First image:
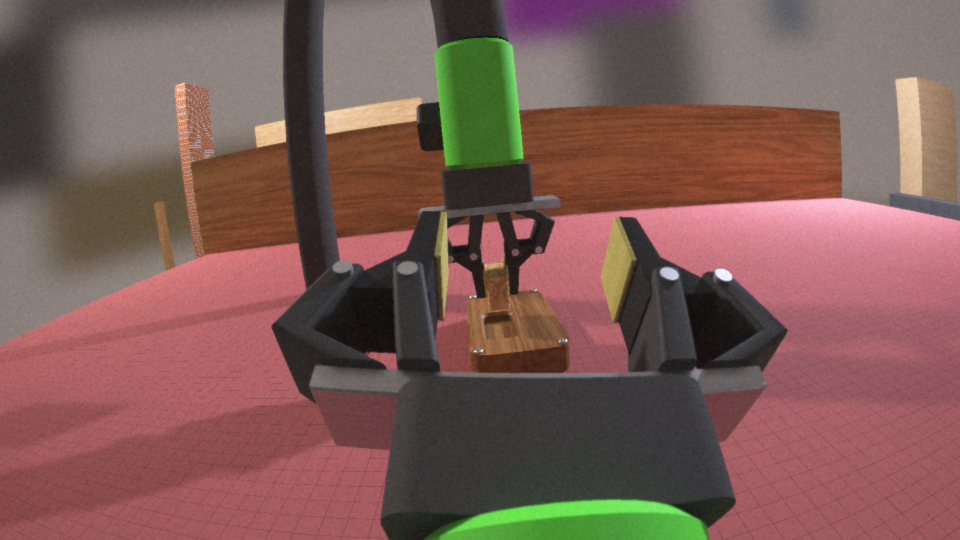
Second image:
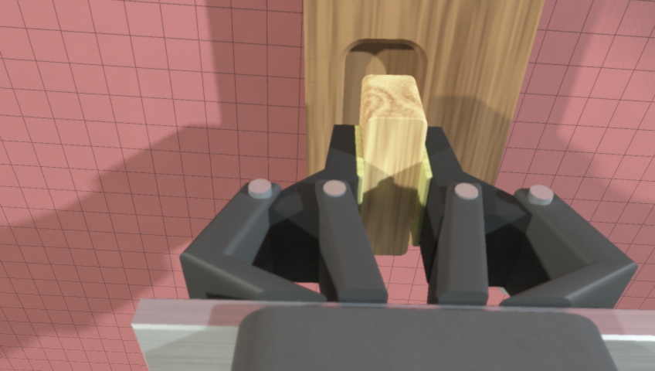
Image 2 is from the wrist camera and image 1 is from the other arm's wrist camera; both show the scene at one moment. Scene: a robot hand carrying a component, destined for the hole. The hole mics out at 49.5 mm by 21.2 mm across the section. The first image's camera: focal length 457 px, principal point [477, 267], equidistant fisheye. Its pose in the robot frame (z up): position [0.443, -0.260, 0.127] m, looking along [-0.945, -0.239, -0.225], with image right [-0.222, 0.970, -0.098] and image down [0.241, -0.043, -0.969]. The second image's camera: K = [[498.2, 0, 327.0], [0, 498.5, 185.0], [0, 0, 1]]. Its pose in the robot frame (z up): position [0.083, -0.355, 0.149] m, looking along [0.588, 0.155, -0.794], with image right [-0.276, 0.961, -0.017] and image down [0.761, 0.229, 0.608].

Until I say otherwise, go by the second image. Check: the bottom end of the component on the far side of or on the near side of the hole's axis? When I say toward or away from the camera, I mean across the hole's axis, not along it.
Near side
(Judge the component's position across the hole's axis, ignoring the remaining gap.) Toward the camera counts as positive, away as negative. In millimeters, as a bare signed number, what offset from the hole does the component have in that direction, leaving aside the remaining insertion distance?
2.9
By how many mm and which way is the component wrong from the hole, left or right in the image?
0.6 mm right
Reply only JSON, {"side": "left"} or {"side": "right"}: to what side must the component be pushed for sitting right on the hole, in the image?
{"side": "left"}
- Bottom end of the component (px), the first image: [497, 300]
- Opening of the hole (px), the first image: [499, 324]
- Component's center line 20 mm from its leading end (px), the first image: [494, 272]
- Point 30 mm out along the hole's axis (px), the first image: [495, 282]
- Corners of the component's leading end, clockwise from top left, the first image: [485, 293], [504, 291], [510, 308], [489, 310]
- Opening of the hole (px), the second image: [377, 124]
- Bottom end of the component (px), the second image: [382, 145]
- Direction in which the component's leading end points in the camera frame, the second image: [0.02, -0.61, 0.79]
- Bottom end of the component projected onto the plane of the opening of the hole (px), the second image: [378, 116]
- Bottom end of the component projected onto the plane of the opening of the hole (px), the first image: [499, 322]
